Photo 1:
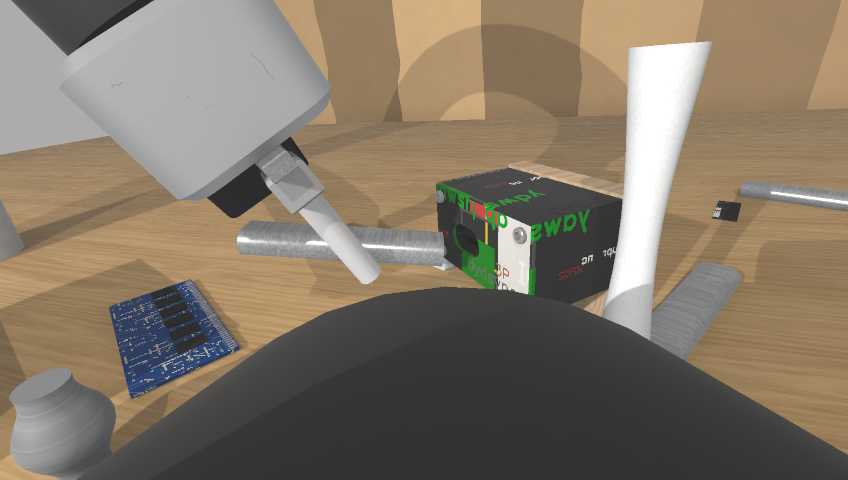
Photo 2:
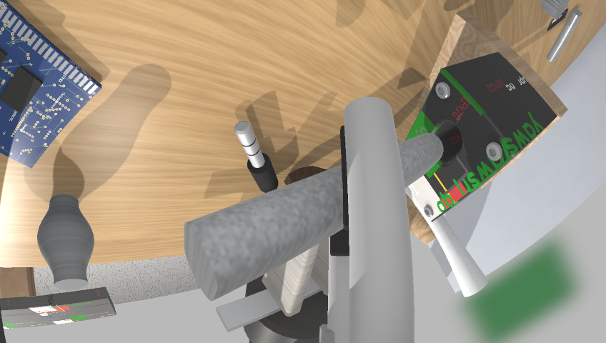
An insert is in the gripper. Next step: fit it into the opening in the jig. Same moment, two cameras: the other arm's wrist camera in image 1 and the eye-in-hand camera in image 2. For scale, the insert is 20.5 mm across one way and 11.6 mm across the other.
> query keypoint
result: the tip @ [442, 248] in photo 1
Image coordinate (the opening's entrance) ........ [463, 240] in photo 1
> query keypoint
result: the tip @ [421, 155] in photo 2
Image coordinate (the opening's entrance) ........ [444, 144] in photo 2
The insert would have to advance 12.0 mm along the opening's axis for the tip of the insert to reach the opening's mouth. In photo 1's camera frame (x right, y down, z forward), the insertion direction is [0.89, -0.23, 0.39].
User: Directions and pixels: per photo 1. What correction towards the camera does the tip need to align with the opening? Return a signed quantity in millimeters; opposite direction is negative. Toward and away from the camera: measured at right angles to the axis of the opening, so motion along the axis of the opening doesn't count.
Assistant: -0.7

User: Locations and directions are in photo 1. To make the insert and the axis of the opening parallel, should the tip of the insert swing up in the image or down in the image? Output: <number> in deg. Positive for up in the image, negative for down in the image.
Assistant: +19.2

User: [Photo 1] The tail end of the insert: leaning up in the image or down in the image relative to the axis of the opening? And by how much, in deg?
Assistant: 19.2° up

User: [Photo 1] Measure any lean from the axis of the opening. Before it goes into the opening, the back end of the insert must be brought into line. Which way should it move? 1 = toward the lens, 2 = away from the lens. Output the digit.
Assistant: 1

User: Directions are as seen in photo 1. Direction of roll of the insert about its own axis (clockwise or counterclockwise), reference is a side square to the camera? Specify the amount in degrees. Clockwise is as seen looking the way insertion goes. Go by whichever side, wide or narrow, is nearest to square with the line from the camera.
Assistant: 22.8° clockwise

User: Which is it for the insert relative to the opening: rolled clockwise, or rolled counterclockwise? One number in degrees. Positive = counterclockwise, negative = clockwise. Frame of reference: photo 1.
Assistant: 0.0

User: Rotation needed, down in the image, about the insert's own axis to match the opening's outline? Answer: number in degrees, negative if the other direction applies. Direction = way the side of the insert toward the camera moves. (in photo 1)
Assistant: 0.0
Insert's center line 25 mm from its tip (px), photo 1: [385, 245]
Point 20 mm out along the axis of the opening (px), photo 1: [424, 251]
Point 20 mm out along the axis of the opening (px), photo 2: [408, 163]
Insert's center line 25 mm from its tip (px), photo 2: [390, 173]
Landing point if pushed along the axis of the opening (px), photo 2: [442, 144]
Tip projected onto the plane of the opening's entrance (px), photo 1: [465, 242]
